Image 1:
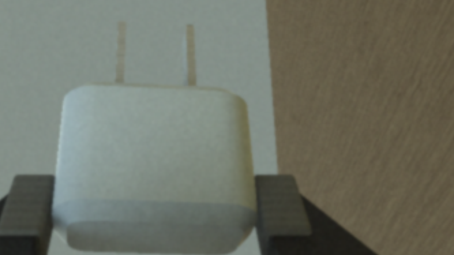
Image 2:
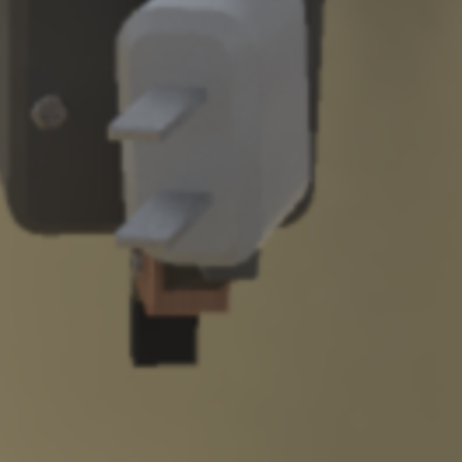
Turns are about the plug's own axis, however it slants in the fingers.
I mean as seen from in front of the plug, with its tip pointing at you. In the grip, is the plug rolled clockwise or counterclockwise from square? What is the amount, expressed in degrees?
5° counterclockwise
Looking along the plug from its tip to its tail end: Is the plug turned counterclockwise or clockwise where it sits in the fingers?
Counterclockwise
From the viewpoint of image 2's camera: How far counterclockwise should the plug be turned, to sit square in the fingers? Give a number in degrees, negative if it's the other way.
-5
